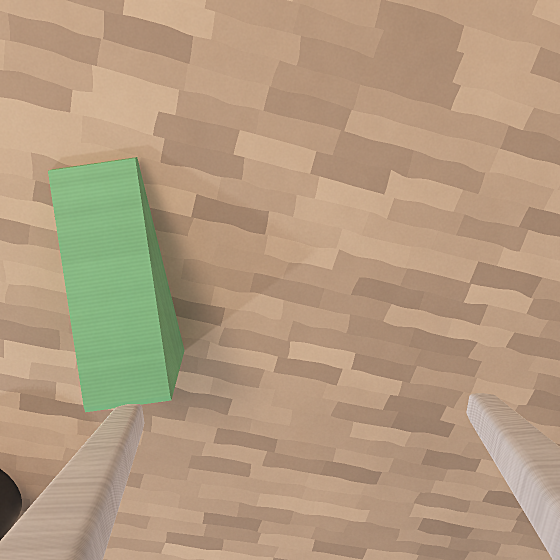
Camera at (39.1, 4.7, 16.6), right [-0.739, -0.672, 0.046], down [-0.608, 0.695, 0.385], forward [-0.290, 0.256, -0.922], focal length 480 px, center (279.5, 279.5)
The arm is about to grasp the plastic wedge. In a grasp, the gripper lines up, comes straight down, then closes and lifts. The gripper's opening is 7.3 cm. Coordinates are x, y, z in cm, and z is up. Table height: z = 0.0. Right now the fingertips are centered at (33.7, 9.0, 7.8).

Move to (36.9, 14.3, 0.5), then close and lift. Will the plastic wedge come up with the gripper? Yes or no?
Yes
